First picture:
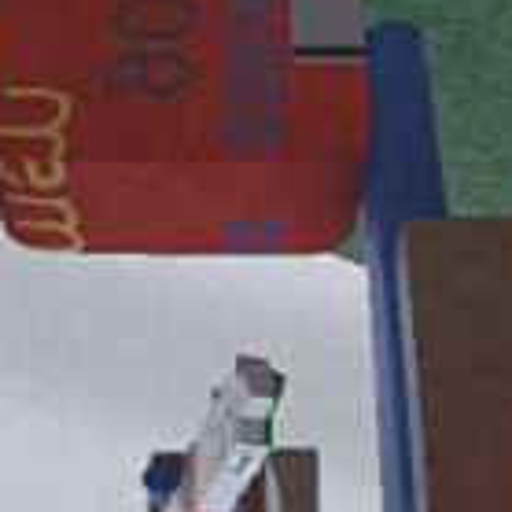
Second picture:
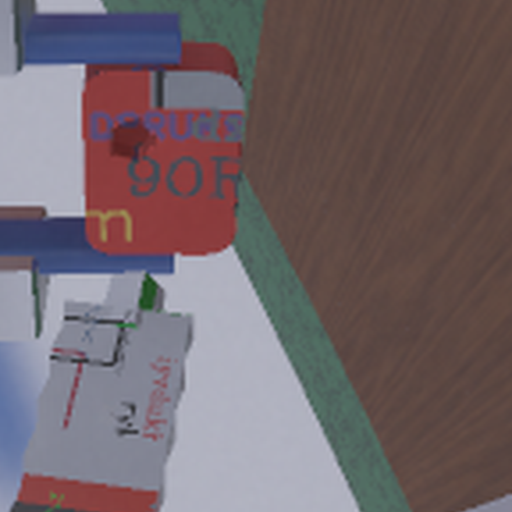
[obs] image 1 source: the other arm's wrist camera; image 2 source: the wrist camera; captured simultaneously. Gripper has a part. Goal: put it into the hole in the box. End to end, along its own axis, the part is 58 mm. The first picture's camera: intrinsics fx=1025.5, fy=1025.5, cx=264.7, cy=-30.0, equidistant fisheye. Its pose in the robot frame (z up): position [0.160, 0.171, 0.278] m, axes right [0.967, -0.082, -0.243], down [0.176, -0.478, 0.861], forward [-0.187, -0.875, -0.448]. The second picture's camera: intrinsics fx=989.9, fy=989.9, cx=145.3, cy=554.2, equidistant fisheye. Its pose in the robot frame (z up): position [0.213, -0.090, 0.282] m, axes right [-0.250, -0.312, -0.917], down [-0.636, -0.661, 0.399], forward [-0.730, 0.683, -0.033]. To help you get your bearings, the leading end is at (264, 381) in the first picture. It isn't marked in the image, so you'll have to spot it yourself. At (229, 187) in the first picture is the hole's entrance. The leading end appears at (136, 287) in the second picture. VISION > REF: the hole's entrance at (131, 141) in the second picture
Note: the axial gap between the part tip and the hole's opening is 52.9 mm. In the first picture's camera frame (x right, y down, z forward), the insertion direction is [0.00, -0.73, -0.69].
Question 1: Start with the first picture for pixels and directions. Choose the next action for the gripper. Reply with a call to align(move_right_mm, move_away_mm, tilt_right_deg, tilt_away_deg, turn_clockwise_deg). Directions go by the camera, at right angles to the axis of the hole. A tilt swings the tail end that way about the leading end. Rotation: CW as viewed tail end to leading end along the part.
align(-3.7, -1.0, 17, 9, 0)
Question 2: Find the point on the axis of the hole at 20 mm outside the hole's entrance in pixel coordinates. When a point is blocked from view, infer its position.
(233, 281)
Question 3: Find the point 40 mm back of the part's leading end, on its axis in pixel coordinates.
(198, 496)
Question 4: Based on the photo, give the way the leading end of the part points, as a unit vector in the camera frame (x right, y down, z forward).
[0.29, -0.80, -0.53]
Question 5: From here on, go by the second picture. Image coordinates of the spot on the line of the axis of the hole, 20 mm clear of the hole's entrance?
(130, 193)
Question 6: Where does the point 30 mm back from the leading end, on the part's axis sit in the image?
(92, 489)
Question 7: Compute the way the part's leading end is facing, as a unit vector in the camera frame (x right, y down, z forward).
[0.16, -0.90, 0.40]
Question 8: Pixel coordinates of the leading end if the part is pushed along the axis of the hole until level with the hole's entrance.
(137, 122)
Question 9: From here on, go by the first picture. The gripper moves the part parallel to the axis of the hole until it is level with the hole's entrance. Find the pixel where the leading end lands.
(264, 179)
